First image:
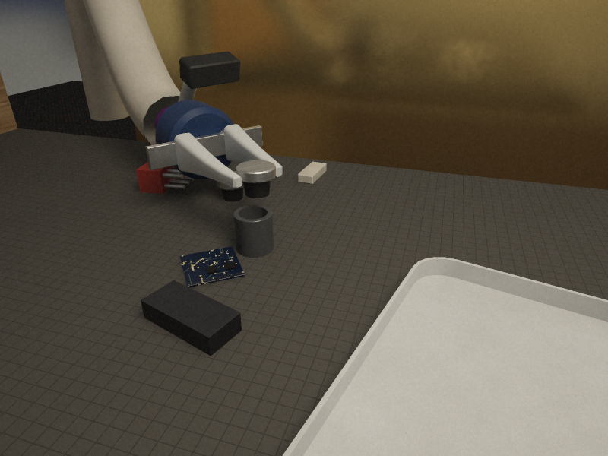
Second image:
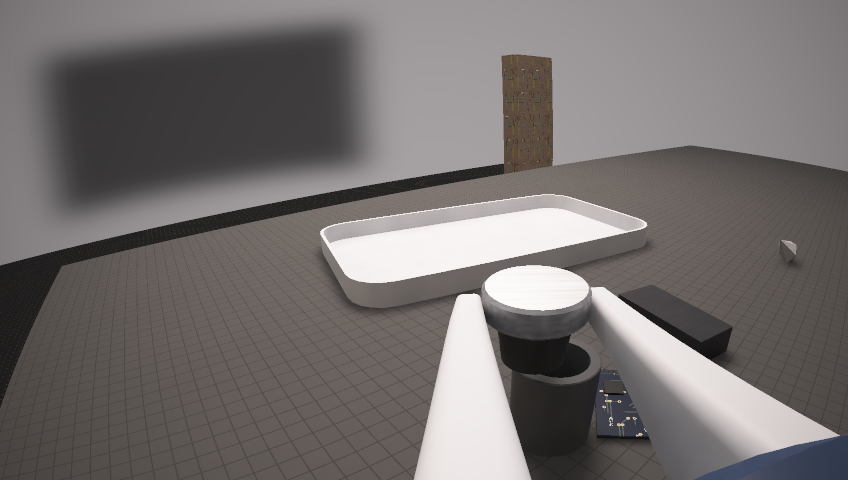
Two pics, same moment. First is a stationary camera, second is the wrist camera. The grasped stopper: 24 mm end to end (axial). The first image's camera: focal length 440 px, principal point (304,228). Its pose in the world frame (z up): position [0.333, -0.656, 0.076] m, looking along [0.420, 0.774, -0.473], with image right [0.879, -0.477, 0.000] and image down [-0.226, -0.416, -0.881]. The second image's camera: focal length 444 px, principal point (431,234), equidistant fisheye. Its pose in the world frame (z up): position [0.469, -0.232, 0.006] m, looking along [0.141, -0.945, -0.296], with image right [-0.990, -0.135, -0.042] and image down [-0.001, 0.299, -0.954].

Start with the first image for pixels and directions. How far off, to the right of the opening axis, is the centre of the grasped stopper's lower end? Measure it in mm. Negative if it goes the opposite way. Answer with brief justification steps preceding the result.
Bottom at (257,193), opening at (252,212)
Gap along the axis ≈ 9.4 mm
Pushed straight in, it lands at (258,204)
Its miss has a component of 5.6 px to the right
Scale that way ≈ 1.24 px/mm
Offset = 5.6 / 1.24 = 4.5 mm
Answer: 4.5
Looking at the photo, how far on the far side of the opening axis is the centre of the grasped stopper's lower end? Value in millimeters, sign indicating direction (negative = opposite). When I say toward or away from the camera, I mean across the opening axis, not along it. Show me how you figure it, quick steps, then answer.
The first image: bottom at (257,193), opening at (252,212)
The second image: bottom at (532,355), opening at (557,358)
Let g be the gap along the axis, d the offset away from the first image's camera, and s the offset to the right in the first image
s ≈ 4.5 mm
In the first image it looks 15.3 mm out along the axis: 0.9 g + 0.44 d = 15.3
In the second image it looks 0.1 mm out along the axis: 0.84 g - 0.53 d + 0.11 s = 0.1
Solving: g = 9.4 mm, d = 15.6 mm
Answer: 15.6
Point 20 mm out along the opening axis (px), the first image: (251,189)
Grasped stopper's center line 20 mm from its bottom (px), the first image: (256,170)
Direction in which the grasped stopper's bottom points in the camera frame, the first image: [0.01, 0.89, 0.46]
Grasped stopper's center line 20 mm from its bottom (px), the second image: (536,297)
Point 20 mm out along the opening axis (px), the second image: (562,306)
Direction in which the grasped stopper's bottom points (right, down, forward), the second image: [0.05, 0.95, 0.31]
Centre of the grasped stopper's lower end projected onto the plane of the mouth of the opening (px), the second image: (530,380)
